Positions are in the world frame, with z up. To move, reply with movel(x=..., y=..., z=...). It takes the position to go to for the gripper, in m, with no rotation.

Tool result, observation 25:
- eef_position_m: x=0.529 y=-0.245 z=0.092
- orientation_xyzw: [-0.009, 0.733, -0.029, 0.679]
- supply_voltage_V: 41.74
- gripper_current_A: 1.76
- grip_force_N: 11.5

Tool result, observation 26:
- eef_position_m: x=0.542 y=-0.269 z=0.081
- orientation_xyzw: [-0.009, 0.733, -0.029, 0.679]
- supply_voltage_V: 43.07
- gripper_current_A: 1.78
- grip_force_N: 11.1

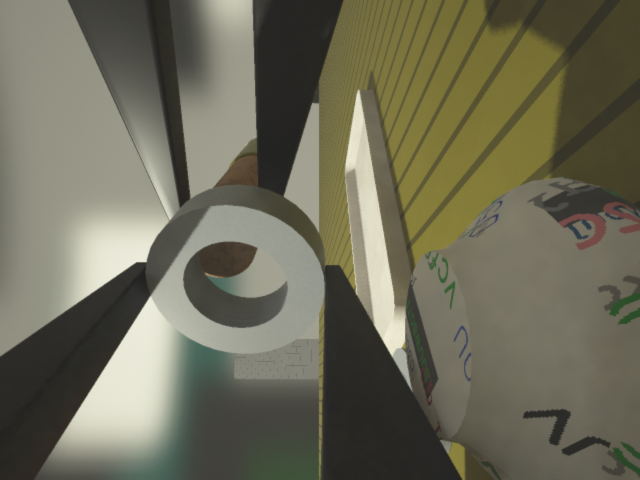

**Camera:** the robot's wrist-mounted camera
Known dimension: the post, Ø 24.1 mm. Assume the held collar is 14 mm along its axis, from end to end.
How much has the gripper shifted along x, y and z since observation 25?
x=0.013 y=-0.024 z=-0.011
